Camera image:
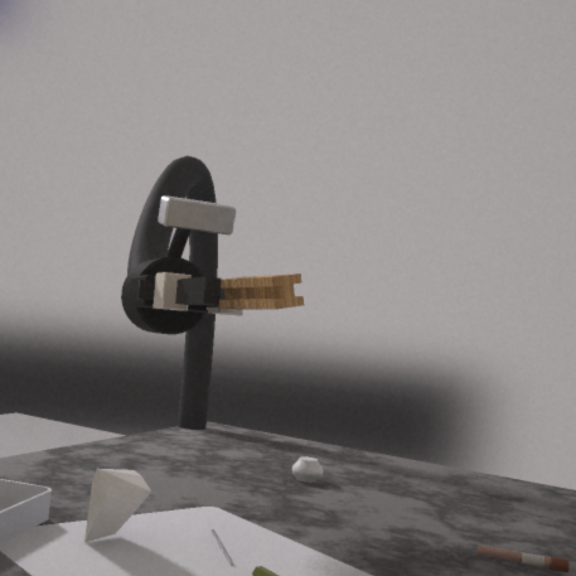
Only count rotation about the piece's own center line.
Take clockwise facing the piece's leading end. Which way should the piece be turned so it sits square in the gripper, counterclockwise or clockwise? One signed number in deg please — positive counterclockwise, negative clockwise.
-12
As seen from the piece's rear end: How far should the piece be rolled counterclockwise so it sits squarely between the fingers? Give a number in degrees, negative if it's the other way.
12
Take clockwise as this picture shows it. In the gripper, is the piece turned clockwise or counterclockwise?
Counterclockwise
